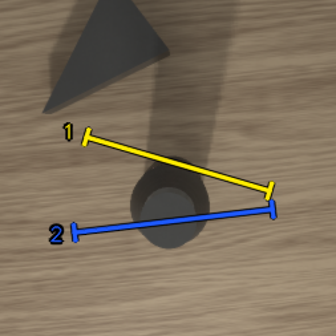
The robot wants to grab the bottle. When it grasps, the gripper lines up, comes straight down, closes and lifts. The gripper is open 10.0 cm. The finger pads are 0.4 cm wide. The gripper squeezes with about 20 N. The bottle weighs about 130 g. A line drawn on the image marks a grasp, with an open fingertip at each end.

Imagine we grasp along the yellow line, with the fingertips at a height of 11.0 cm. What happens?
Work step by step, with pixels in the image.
Open fingertips: (86, 137) and (269, 190)
Way in: clear.
Between the pads: nothing. They close 0.9 cm to the side of it.
Answer: The fingers miss it, and close on air.
